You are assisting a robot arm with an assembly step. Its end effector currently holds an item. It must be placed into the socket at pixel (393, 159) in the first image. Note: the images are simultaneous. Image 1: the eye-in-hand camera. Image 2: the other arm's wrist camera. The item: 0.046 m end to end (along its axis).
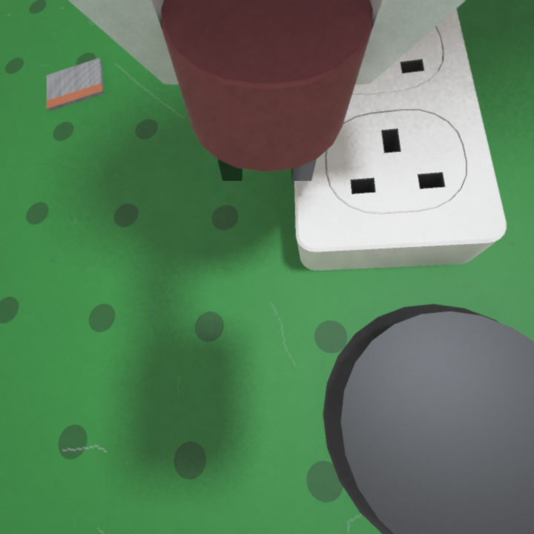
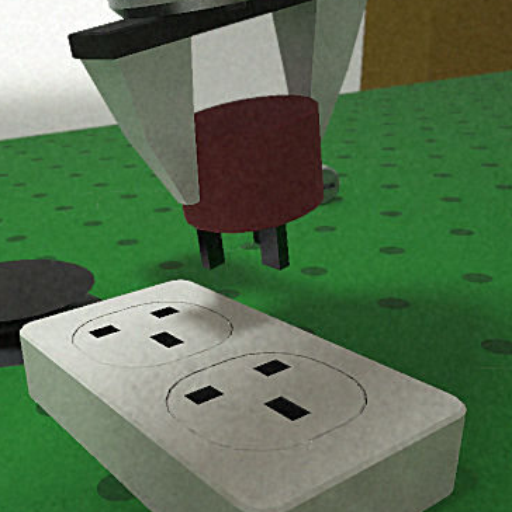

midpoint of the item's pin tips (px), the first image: (267, 151)
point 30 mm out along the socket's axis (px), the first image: (416, 90)
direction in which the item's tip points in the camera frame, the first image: [0.00, 0.30, 0.95]
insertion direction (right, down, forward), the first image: [0.15, 0.29, 0.94]
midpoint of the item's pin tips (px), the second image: (259, 260)
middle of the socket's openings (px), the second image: (152, 331)
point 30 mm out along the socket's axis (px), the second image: (145, 233)
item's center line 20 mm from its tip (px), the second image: (252, 200)
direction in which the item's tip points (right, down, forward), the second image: [0.19, 0.85, 0.50]
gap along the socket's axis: 0.0119 m
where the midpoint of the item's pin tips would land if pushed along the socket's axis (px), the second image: (259, 295)
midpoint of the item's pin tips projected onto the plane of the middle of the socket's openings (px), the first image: (272, 171)

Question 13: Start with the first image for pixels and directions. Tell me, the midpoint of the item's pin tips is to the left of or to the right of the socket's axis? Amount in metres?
0.0420 m left

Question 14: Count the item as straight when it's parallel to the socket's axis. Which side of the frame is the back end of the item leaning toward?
Right

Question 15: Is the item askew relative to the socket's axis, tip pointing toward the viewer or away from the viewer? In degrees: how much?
1° toward

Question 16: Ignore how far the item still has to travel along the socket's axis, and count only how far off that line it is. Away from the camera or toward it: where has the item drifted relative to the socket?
Toward it

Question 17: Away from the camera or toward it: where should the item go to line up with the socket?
Away from it
